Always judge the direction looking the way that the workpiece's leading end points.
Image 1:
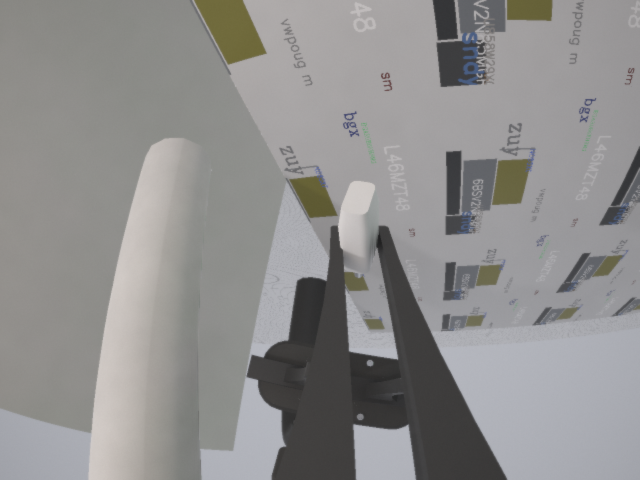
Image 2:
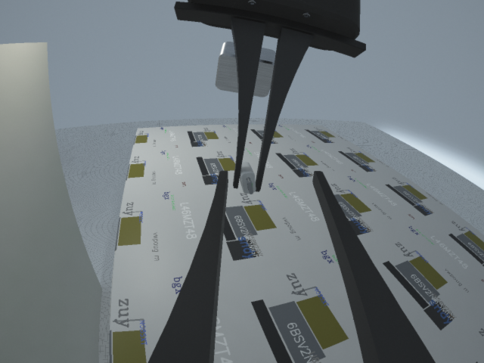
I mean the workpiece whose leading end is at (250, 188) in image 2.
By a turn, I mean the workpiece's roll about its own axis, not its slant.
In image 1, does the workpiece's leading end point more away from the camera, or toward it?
away
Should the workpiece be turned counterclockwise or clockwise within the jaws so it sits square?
counterclockwise
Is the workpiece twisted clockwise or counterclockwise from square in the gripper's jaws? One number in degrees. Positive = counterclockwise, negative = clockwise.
-18
